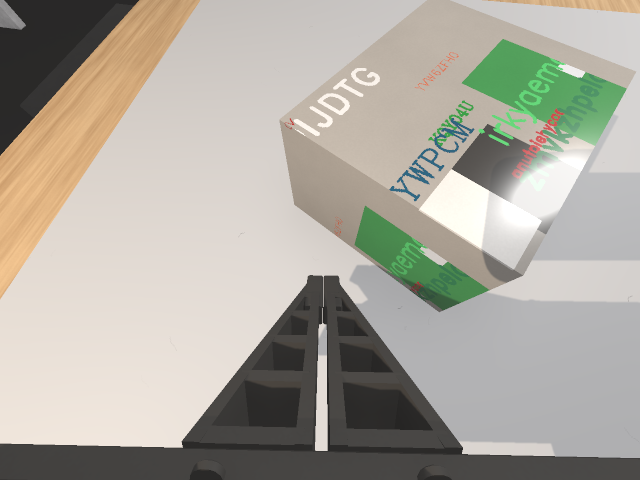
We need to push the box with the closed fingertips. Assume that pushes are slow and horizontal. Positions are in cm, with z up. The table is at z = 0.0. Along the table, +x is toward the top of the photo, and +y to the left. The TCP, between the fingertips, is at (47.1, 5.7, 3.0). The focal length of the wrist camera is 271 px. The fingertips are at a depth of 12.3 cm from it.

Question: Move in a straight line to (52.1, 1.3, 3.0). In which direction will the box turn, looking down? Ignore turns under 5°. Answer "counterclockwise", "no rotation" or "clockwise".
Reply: no rotation

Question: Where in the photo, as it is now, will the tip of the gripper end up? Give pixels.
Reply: (405, 190)
